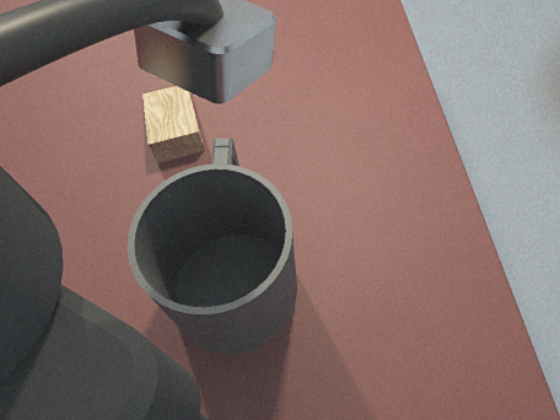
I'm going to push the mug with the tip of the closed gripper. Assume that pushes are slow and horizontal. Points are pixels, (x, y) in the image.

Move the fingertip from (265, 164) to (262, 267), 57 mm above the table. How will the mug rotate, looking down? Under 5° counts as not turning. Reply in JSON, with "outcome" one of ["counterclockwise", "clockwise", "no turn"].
{"outcome": "clockwise"}
